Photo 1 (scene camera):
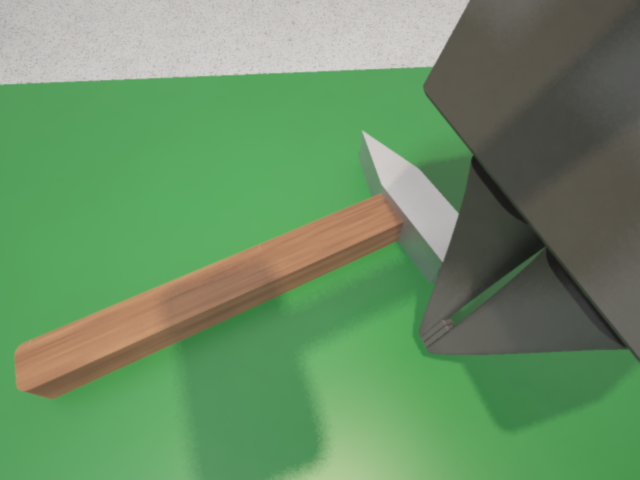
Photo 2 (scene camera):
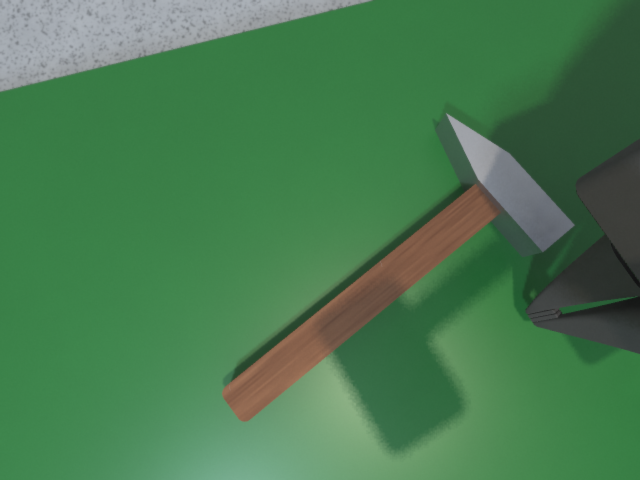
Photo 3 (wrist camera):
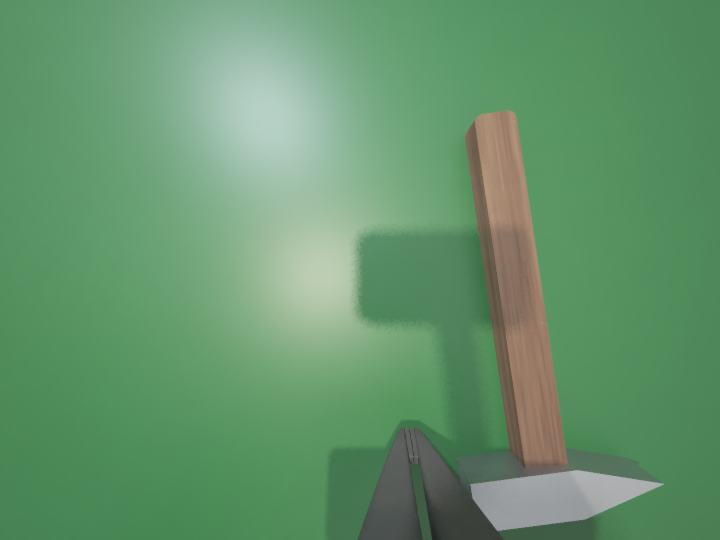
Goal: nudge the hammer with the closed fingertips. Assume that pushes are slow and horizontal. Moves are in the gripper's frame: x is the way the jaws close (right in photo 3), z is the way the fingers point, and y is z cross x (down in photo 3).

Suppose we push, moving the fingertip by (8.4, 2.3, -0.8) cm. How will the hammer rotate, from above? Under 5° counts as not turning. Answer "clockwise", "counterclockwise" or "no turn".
no turn

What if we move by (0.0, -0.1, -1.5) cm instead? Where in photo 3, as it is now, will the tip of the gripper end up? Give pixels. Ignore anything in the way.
(413, 455)

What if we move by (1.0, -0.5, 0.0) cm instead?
(430, 422)
